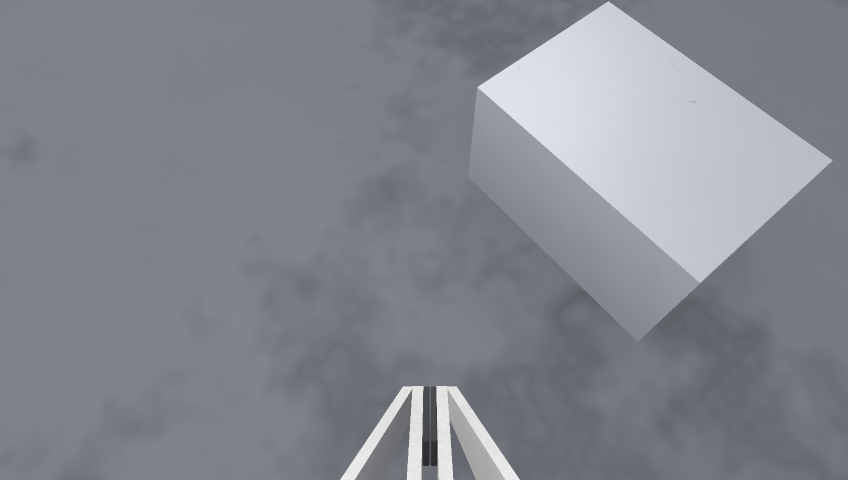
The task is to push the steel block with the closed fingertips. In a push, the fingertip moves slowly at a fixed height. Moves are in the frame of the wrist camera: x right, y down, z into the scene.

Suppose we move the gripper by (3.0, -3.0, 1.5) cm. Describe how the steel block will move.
It slides along with almost no turn.
